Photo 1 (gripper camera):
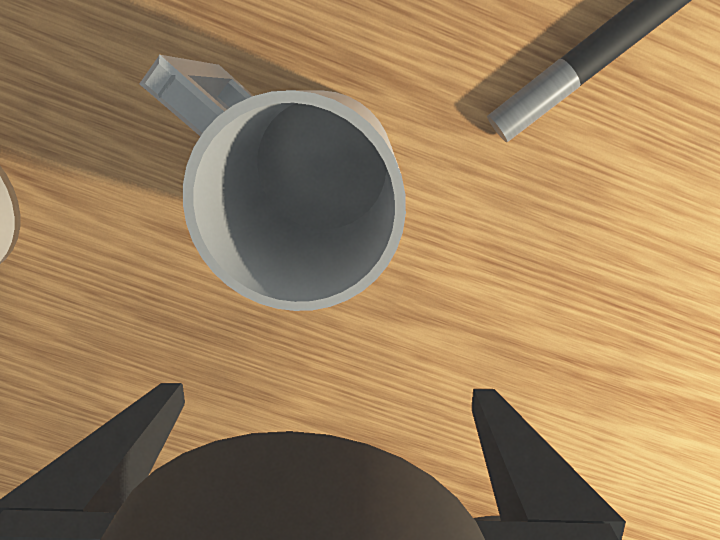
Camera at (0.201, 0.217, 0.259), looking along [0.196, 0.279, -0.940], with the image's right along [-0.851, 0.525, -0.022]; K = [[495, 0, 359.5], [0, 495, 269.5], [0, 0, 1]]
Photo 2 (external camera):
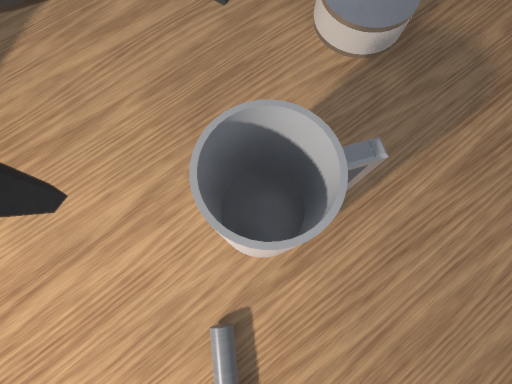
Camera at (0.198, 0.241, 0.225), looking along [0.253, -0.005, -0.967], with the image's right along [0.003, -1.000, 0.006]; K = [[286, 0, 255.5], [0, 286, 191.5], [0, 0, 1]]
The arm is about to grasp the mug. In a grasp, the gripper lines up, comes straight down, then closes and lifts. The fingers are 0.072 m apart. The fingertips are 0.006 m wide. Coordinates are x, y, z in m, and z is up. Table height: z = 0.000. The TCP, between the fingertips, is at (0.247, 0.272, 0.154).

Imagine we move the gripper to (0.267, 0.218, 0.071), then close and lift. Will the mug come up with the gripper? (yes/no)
yes
